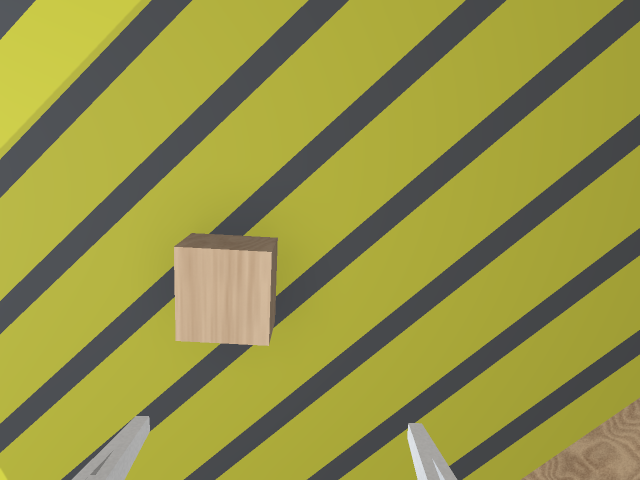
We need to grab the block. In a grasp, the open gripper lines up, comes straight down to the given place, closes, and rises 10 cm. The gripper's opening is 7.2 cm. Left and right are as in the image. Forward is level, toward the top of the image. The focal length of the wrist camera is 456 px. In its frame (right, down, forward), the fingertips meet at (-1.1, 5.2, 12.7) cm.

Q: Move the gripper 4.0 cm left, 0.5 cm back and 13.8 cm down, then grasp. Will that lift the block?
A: Yes

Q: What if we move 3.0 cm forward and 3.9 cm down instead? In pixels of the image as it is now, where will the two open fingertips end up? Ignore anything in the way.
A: (183, 277) and (391, 283)

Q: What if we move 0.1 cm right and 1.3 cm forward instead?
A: (148, 379) and (412, 386)

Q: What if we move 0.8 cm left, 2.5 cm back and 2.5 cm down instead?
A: (158, 441) and (367, 446)

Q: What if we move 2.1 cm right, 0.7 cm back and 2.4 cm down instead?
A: (240, 396) and (456, 402)

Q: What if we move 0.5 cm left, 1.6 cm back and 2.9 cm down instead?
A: (169, 410) and (375, 416)

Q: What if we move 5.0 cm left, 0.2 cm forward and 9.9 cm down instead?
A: (121, 294) and (269, 298)
